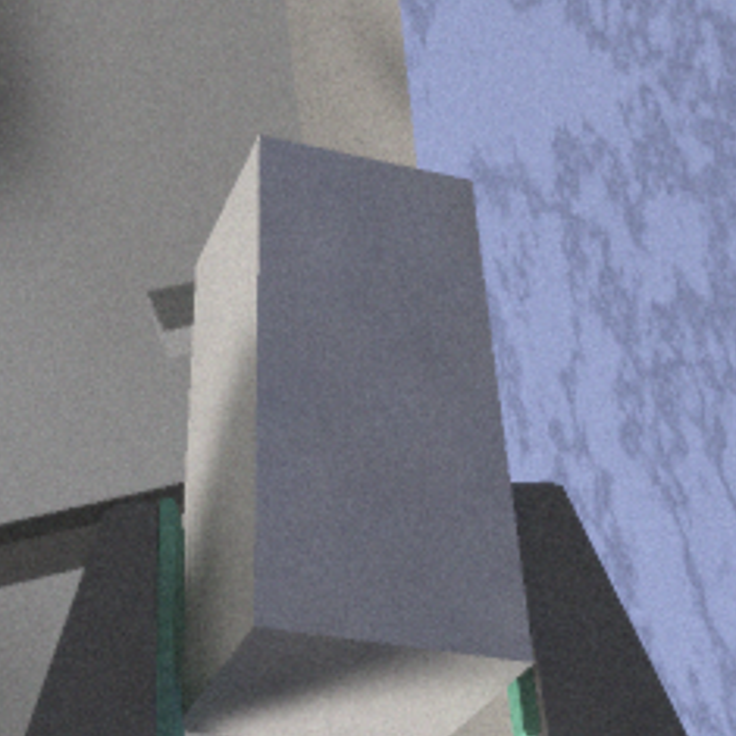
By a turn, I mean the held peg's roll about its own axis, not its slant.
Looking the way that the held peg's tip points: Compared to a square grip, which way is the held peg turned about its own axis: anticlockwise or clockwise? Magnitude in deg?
clockwise, 21 degrees
